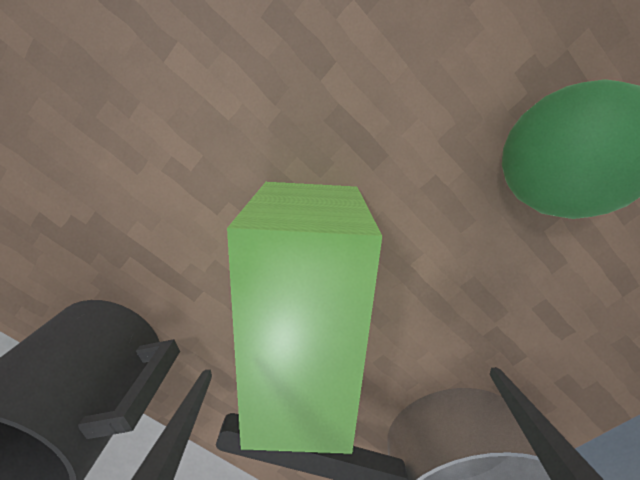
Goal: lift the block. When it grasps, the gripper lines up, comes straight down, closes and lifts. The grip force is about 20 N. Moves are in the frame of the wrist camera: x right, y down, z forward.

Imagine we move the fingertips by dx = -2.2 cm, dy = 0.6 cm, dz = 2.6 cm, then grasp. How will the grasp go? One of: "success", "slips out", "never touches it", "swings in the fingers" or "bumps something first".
never touches it
